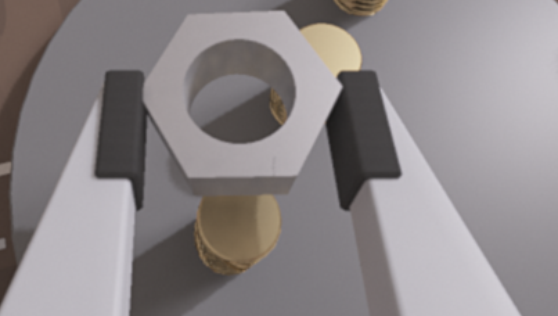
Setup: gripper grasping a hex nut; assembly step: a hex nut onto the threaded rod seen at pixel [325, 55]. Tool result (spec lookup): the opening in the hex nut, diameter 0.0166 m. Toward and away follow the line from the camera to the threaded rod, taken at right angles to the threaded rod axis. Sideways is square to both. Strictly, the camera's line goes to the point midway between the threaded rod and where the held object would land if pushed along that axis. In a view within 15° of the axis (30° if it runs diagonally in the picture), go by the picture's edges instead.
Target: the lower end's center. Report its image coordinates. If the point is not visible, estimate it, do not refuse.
(237, 119)
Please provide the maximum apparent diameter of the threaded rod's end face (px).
72
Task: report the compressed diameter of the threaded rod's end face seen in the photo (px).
61
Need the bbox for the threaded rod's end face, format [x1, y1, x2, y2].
[290, 24, 360, 87]
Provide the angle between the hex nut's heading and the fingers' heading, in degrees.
76.8
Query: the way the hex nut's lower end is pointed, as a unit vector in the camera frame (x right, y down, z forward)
[0.08, 0.39, 0.92]
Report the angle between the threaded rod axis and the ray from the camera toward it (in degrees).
29.9
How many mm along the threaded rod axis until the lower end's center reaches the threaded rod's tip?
13.8 mm
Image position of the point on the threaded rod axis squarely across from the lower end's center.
(342, 21)
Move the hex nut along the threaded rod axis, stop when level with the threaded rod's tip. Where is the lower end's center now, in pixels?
(231, 143)
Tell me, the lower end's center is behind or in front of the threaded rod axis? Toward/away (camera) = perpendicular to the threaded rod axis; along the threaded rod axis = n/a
in front
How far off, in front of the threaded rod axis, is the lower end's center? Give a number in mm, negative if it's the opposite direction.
25.6
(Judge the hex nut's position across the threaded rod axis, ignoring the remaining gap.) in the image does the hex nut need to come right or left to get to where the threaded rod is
right
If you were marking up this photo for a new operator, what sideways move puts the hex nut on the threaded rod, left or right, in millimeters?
Right, 10.2 mm
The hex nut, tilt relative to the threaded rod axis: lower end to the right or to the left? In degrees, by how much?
3.5 deg right
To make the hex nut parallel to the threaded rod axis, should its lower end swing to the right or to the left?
left
